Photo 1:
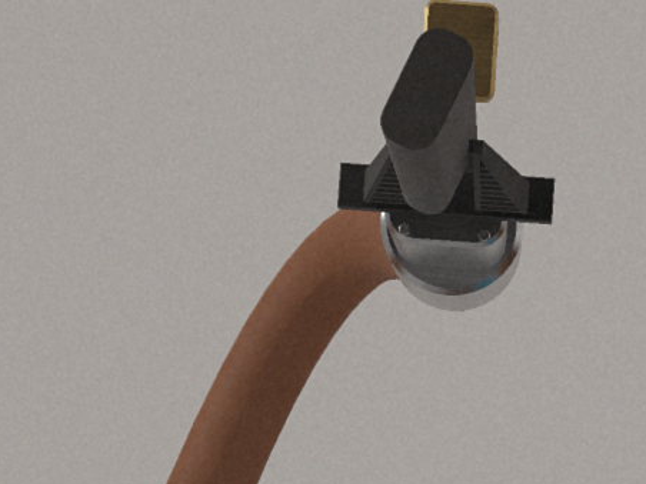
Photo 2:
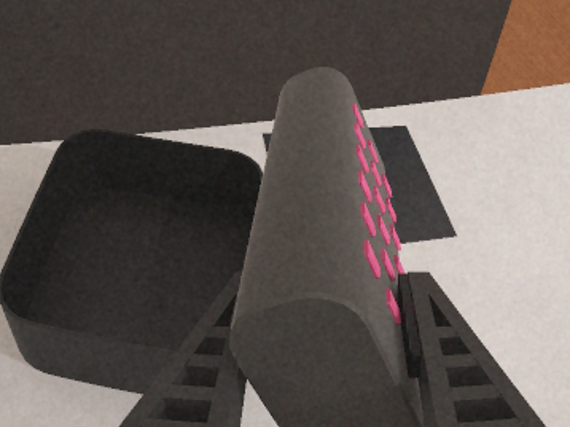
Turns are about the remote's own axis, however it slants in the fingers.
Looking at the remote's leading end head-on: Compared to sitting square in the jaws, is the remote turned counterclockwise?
No

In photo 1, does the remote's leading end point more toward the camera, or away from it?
Toward

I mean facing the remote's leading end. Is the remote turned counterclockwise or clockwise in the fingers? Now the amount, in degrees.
22° clockwise

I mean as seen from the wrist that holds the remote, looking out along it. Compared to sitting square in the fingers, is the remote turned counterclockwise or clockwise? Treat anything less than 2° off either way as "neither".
Counterclockwise
